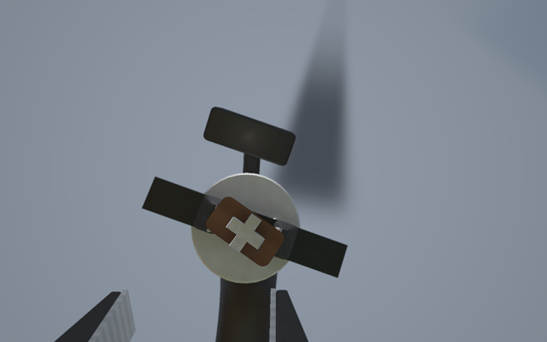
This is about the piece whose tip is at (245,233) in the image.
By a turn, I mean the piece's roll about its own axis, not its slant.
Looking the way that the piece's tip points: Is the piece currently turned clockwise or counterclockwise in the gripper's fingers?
Counterclockwise

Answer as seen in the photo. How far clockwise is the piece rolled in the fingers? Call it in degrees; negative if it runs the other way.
+15.5

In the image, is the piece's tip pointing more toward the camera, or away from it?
Toward
